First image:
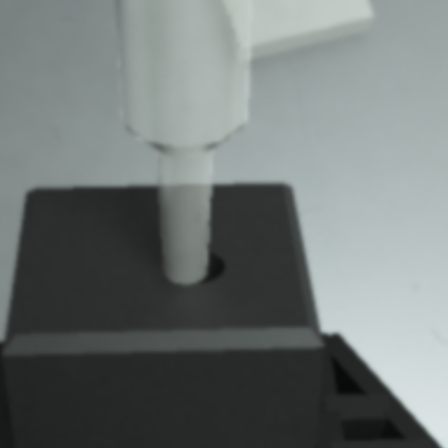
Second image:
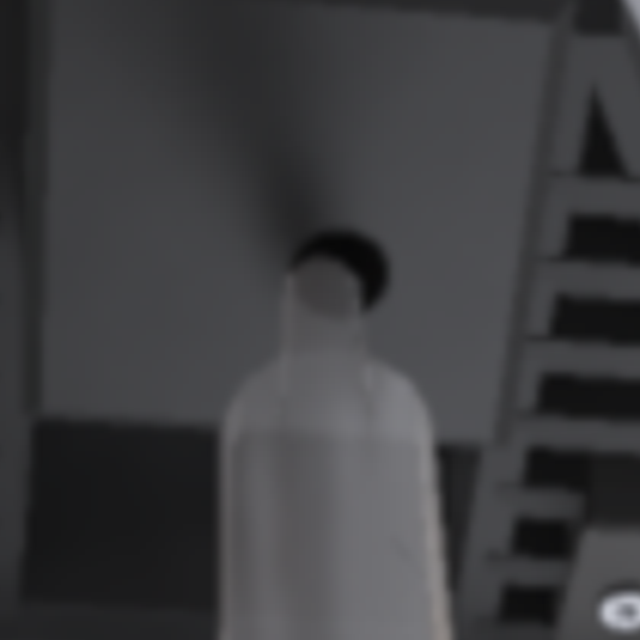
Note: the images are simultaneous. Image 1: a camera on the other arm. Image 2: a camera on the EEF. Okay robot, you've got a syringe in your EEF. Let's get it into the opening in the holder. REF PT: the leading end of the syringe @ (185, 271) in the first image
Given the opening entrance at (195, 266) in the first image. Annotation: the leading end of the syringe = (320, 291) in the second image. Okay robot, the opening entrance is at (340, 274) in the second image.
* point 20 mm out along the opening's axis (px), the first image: (195, 89)
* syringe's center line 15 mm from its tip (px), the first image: (184, 141)
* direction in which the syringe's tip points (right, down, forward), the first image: [0.00, 0.76, 0.65]
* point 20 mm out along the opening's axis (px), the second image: (349, 448)
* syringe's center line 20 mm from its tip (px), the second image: (328, 464)
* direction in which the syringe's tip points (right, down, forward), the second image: [-0.04, -0.66, 0.75]
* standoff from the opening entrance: 0 mm
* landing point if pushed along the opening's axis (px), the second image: (320, 289)
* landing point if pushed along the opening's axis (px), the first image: (185, 273)

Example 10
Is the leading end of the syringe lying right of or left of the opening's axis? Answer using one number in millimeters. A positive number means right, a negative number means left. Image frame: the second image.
-1

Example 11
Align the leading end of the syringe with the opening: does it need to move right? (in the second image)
yes

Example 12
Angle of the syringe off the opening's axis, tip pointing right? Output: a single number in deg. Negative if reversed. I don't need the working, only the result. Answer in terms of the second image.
0

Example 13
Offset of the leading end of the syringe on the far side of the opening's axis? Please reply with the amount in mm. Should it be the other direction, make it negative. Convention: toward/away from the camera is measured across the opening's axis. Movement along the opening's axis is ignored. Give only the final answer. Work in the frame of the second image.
1

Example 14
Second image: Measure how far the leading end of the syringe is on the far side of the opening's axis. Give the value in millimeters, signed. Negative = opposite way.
1

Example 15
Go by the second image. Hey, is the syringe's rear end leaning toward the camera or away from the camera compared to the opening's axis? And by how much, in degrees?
0°
